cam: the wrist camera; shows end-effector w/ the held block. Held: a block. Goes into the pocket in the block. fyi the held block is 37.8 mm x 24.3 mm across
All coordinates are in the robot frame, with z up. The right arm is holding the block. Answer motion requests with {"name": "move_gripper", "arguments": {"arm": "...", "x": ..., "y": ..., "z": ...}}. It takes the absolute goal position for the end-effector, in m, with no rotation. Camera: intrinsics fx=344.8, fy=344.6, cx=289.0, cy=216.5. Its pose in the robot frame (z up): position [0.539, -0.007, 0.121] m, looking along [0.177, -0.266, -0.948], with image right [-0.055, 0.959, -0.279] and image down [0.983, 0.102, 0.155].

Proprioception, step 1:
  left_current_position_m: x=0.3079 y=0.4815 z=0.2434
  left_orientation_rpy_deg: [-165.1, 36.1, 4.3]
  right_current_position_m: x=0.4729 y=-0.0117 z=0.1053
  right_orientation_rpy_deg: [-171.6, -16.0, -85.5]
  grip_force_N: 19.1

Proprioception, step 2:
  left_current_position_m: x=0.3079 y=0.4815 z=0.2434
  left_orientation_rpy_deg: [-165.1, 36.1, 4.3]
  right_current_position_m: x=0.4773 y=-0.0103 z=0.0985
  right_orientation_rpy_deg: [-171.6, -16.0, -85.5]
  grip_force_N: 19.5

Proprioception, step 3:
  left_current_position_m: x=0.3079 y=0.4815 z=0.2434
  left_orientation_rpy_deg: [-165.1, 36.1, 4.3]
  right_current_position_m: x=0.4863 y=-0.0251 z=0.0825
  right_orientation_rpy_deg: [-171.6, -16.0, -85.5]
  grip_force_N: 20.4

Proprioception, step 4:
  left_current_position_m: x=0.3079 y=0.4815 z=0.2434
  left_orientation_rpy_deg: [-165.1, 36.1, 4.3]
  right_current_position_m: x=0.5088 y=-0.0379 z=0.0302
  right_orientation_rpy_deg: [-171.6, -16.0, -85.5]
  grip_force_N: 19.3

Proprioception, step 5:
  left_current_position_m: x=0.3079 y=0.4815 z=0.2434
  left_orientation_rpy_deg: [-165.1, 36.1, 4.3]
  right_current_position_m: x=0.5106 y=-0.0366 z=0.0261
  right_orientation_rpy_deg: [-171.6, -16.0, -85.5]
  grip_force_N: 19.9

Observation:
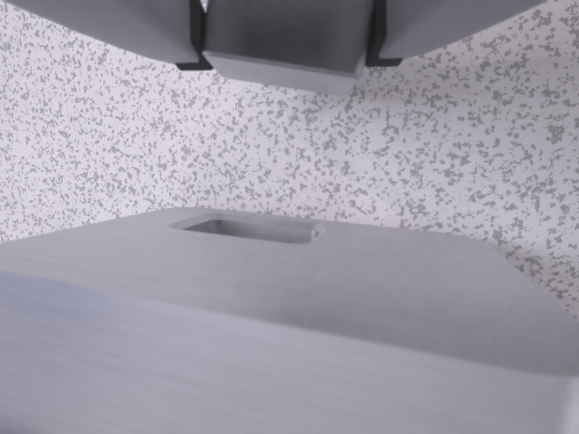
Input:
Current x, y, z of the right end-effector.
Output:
x=0.5106 y=-0.0366 z=0.0261
